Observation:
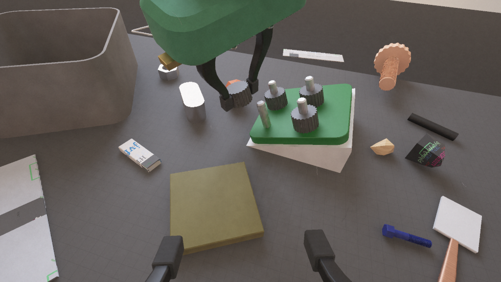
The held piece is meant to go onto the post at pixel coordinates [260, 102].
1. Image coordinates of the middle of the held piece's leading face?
[241, 101]

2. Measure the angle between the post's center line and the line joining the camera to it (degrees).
61.2 deg

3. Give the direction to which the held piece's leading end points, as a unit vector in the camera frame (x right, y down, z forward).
[0.26, 0.71, 0.65]

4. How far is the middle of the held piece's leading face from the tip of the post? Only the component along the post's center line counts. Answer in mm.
0.9 mm

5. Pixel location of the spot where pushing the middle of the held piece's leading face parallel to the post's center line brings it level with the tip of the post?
[241, 101]

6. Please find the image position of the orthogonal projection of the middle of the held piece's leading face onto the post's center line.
[259, 101]

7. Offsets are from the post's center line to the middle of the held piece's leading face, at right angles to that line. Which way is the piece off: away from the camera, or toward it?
away

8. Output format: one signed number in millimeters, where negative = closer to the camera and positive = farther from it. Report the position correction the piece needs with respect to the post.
-14.7
